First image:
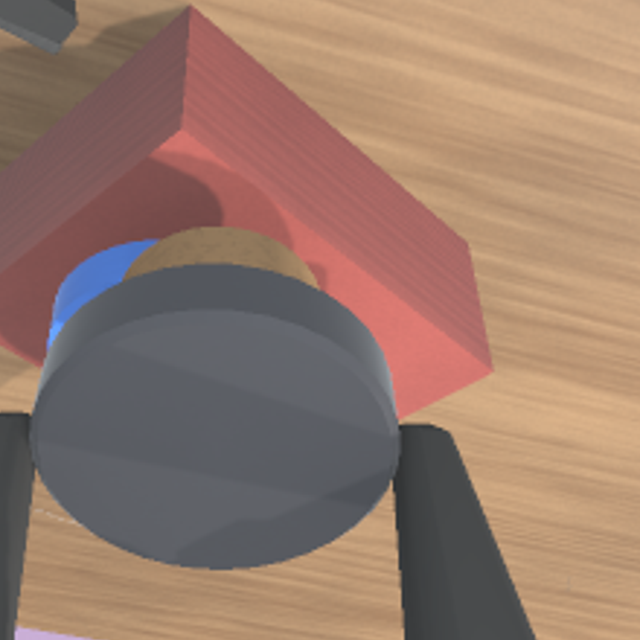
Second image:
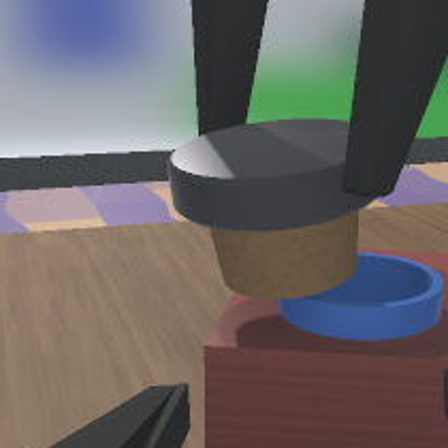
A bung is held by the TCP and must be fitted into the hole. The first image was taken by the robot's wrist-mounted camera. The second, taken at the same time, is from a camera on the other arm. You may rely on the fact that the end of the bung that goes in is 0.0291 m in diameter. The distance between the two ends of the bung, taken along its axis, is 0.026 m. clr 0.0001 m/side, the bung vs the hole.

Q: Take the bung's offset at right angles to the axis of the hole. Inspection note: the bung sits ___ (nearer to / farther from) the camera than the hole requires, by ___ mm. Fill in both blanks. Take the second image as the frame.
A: Nearer to, 2.7 mm
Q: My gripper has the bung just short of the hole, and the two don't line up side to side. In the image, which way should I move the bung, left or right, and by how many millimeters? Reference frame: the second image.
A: Right, 14.2 mm
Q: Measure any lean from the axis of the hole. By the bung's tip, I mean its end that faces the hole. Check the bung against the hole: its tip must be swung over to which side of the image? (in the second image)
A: Left
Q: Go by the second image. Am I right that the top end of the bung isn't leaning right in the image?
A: Yes
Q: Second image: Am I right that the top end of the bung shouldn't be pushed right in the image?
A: No
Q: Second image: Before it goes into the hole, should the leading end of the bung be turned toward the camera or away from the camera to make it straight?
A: toward
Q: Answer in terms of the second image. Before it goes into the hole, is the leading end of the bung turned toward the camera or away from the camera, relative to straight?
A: away
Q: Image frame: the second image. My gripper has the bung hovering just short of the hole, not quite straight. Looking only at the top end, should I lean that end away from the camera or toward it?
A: Away from the camera.
